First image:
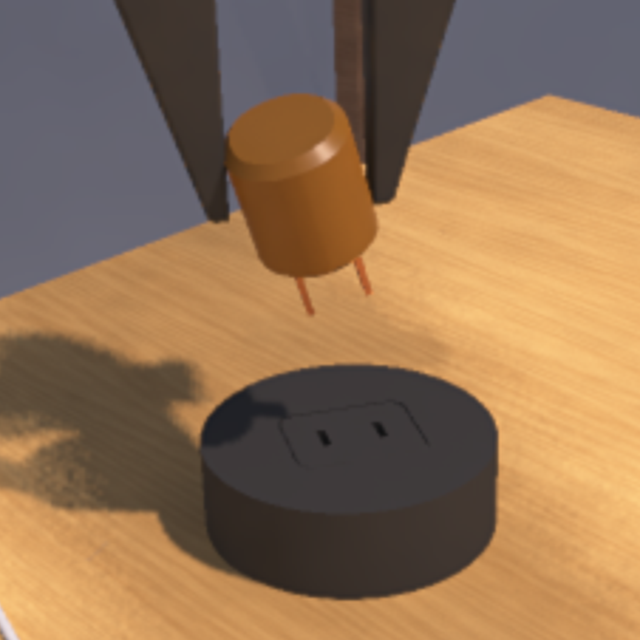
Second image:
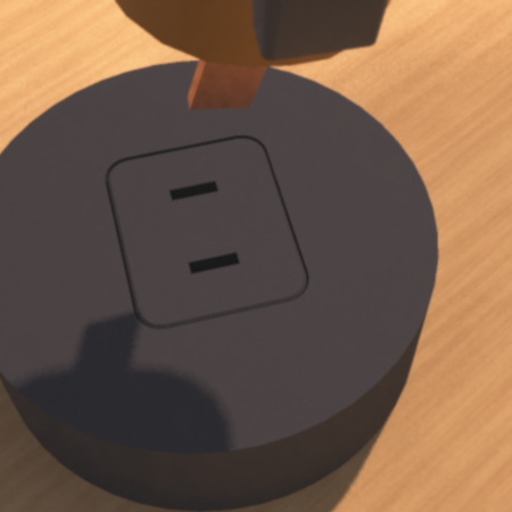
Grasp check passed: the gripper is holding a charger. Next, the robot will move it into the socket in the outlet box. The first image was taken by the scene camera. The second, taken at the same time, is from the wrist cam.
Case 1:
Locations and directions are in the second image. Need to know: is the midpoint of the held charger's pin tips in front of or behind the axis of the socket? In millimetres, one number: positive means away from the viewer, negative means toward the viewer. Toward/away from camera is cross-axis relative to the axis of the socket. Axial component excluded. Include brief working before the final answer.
The second image: tip at (208, 50), socket at (203, 226)
The first image: tip at (337, 297), socket at (352, 433)
Let g be the gap along the axis, d the offset away from the second image's camera, and s the offset to the right in the second image
s ≈ 2.3 mm
In the second image it looks 18.3 mm out along the axis: 0.59 g + 0.81 d - 0.01 s = 18.3
In the first image it looks 28.5 mm out along the axis: 0.87 g + 0.05 d - 0.5 s = 28.5
Solving: g = 34.2 mm, d = -2.3 mm
So: -2.3
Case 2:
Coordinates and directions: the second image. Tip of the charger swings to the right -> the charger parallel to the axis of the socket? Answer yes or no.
Yes
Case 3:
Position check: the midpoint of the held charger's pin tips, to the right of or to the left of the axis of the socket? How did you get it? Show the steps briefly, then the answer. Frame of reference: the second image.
Tip at (208, 50), socket at (203, 226)
Gap along the axis ≈ 34.4 mm
Pushed straight in, it lands at (221, 238)
Its miss has a component of 17.0 px to the right
Scale that way ≈ 7.28 px/mm
Offset = 17.0 / 7.28 = 2.3 mm
So: Right
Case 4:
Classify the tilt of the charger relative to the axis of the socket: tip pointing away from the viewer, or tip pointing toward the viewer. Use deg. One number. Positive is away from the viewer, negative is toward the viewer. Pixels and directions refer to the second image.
15
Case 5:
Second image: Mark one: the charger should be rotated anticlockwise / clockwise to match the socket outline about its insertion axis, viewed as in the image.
anticlockwise
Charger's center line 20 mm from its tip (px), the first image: (312, 223)
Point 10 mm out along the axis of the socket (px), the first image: (350, 393)
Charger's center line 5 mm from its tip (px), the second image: (217, 22)
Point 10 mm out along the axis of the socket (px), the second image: (199, 180)
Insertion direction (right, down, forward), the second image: [0.00, 0.50, 0.86]
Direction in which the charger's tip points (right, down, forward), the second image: [-0.24, 0.28, 0.93]
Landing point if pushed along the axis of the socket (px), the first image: (342, 439)
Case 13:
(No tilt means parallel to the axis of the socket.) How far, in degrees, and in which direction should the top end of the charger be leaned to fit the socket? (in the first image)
13° to the right
